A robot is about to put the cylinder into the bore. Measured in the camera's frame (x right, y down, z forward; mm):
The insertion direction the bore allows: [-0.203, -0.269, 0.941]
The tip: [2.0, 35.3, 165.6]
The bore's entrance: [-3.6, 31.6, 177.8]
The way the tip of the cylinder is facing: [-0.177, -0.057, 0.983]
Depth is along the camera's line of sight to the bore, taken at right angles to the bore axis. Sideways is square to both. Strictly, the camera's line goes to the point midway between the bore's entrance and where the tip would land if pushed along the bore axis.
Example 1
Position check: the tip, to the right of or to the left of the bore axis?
Right

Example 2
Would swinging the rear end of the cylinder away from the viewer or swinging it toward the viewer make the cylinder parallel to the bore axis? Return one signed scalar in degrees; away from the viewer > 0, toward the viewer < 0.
12

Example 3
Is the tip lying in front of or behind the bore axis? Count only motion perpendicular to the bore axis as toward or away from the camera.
Behind
